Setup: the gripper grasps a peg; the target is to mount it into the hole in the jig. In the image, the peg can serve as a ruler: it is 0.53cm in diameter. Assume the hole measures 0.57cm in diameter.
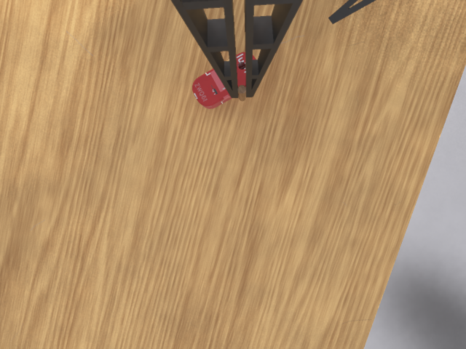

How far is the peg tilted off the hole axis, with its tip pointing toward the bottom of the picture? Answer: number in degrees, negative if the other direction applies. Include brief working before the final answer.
Tip at (242, 97)
30 mm back along its center line: (242, 90)
If it were straight, that would be at (242, 90)
The difference has a component of 0.0 px toward the bottom of the picture
At about 1.61 px/mm, that's 0.0 / 1.61 = 0.0 mm
Its rear end leans asin(0.0 / 30) = 0° that way
=> 0

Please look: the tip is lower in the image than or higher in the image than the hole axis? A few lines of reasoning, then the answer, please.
Tip at (242, 97), hole at (241, 65)
Gap along the axis ≈ 5.0 mm
Pushed straight in, it lands at (242, 98)
Its miss has a component of 33.0 px toward the bottom of the picture
Scale that way ≈ 1.36 px/mm
Offset = 33.0 / 1.36 = 24.3 mm
=> Lower

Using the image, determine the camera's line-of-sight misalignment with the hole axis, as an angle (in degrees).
14°

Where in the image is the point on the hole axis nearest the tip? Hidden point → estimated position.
(241, 63)
